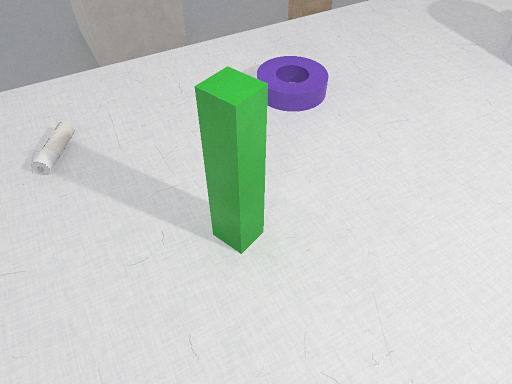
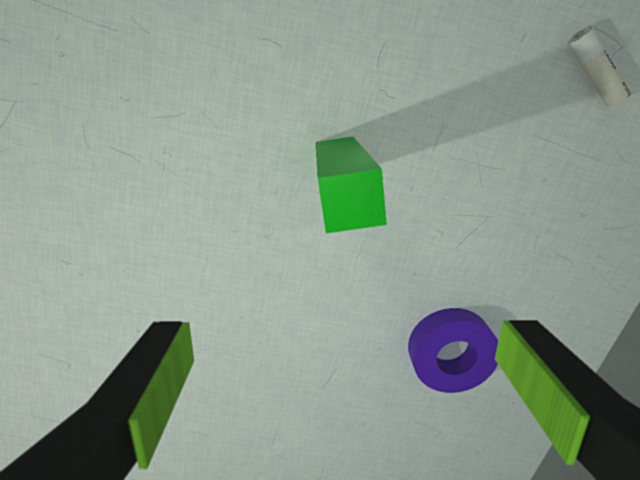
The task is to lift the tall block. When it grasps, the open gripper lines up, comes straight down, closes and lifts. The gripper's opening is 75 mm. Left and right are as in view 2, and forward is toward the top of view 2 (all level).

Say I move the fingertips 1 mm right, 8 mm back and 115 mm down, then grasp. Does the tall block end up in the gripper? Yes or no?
No

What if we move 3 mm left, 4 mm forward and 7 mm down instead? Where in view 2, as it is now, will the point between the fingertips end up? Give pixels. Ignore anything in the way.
(334, 311)
